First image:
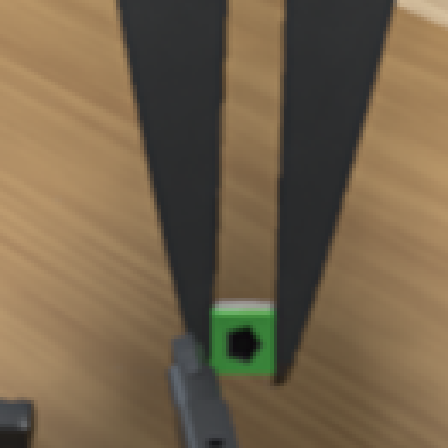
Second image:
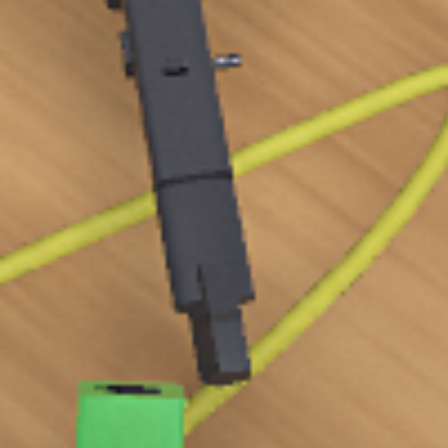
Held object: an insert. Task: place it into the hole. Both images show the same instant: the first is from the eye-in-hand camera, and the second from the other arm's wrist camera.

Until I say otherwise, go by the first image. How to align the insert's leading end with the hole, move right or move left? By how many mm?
Right, 8 mm
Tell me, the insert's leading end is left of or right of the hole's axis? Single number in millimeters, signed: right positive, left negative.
-8
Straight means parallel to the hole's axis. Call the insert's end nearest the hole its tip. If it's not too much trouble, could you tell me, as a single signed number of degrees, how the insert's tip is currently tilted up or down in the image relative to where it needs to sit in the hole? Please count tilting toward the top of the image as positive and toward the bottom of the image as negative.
+26.3°
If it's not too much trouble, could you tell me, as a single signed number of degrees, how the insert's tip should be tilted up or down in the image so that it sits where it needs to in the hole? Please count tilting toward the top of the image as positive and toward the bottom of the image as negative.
-26.3°
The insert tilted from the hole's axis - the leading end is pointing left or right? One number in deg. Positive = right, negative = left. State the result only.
-9.9
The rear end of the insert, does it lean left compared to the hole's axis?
No
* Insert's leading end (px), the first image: (184, 346)
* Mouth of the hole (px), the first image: (242, 344)
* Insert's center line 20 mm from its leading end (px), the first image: (203, 426)
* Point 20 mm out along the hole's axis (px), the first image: (241, 360)
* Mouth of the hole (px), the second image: (131, 389)
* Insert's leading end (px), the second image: (228, 378)
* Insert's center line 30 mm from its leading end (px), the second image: (173, 75)
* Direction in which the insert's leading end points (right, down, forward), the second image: [0.17, 0.93, -0.33]
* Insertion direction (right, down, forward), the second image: [-0.04, 0.99, 0.11]
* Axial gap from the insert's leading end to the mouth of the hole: 1 mm
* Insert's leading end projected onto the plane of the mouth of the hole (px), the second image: (227, 392)
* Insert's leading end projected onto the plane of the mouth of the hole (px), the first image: (184, 345)
